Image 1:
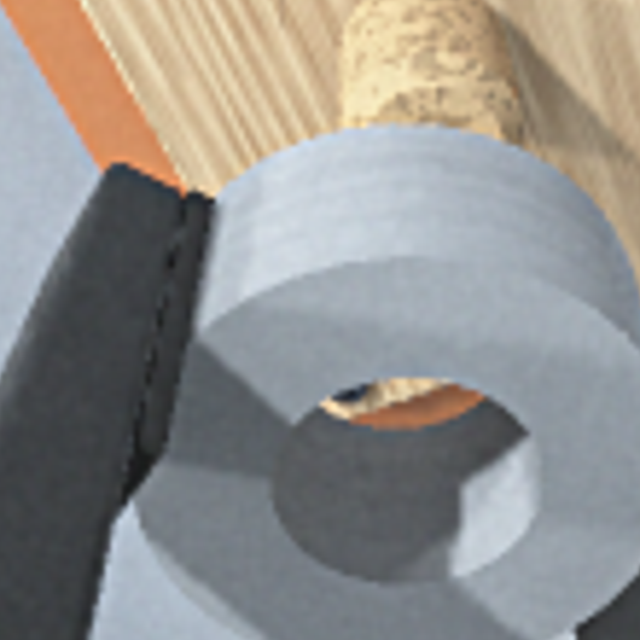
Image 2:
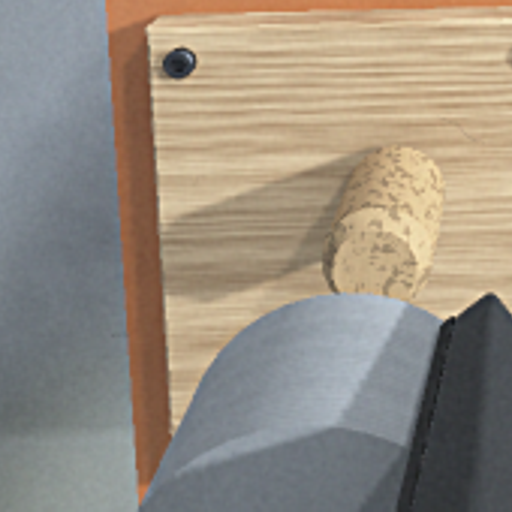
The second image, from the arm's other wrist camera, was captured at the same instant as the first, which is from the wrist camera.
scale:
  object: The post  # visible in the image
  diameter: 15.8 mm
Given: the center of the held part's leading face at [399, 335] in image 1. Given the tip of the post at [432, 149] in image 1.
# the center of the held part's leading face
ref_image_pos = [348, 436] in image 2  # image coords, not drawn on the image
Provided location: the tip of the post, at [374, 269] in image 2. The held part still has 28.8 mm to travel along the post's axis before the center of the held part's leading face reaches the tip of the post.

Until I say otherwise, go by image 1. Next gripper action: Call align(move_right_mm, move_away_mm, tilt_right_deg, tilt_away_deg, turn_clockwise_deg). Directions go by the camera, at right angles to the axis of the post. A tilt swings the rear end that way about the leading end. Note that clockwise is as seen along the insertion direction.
align(3.5, 1.9, 0, 0, 0)
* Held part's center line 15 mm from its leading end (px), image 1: [407, 481]
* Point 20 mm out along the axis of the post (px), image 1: [445, 281]
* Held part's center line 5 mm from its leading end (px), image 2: [336, 483]
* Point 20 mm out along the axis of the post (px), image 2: [341, 390]
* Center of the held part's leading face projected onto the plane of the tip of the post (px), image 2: [394, 250]
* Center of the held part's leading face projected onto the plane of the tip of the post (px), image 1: [389, 132]
